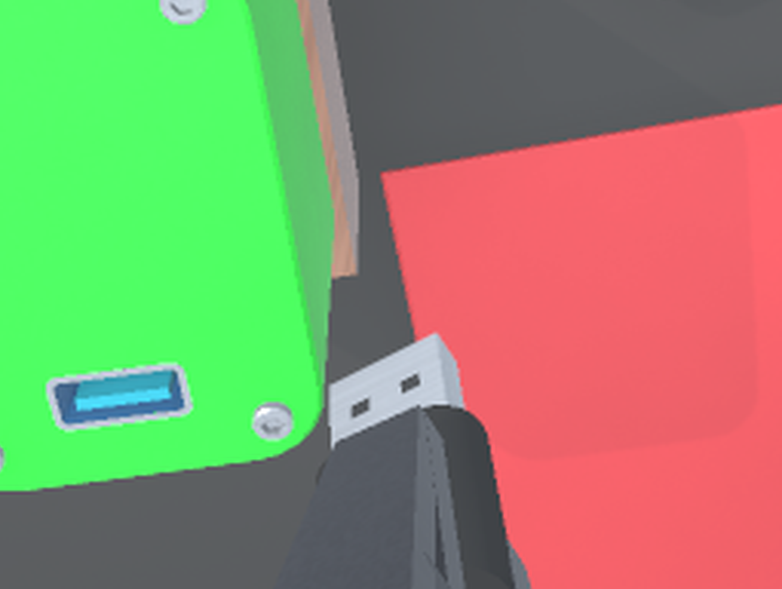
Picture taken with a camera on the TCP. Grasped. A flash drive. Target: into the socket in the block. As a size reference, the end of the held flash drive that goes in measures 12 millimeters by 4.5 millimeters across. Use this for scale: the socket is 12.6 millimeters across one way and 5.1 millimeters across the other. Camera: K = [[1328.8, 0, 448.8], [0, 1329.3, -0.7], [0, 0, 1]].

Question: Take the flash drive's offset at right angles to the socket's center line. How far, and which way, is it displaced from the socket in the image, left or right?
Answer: 26 mm right
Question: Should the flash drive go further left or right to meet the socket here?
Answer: left
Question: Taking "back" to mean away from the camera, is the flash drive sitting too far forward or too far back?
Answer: too far forward
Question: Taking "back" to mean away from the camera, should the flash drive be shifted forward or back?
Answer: back
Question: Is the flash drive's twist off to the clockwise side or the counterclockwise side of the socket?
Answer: counterclockwise
